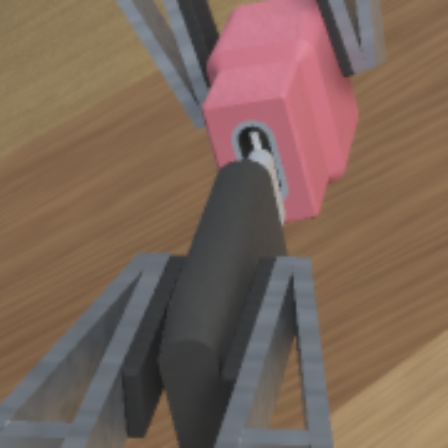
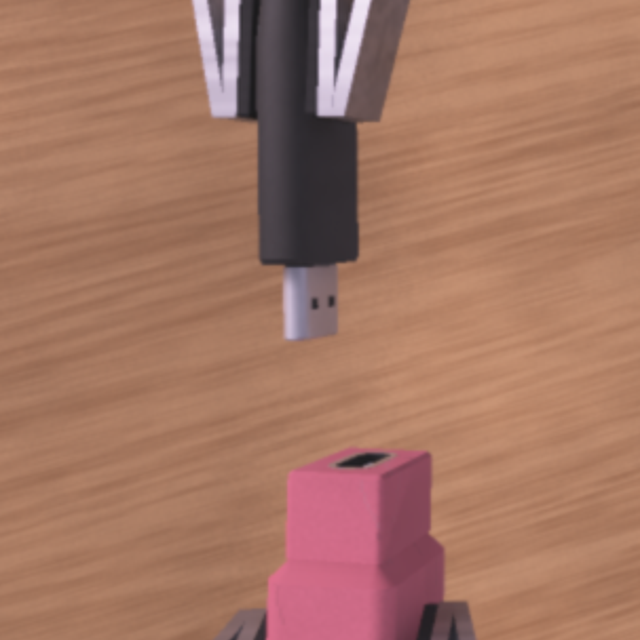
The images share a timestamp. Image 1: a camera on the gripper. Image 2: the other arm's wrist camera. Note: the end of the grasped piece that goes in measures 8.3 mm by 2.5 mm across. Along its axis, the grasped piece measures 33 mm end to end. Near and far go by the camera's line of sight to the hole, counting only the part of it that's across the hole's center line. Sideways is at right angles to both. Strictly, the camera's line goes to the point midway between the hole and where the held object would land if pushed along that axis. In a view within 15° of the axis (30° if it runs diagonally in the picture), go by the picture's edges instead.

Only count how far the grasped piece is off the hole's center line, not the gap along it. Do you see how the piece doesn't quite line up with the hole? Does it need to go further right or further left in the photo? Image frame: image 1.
It needs to go further left.
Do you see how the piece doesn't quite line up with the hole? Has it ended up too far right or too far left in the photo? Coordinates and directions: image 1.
It's ended up too far right.
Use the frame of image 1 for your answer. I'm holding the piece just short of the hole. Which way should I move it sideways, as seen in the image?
Left.
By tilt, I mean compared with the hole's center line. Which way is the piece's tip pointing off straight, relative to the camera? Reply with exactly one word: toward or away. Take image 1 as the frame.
away
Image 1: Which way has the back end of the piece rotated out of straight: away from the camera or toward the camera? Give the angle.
Toward the camera, 2°
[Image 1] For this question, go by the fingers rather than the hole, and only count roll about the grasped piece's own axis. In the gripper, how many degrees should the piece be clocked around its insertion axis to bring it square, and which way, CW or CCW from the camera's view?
9° CW
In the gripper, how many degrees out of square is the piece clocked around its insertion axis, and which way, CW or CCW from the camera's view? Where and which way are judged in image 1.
9° CCW
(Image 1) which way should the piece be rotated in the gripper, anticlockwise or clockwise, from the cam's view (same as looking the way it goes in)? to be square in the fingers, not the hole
clockwise
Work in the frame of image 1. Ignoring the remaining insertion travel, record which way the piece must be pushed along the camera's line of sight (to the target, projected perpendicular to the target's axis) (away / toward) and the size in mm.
Away, 5.4 mm
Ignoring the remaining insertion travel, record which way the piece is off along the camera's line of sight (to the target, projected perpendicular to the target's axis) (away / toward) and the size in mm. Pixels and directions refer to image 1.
Toward, 5.4 mm
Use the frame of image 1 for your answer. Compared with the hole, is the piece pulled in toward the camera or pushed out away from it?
Pulled in
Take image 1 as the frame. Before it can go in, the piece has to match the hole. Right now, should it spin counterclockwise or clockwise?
counterclockwise
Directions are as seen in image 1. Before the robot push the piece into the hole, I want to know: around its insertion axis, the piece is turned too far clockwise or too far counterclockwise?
Too far clockwise
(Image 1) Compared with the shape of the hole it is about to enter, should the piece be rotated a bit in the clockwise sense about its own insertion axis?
No
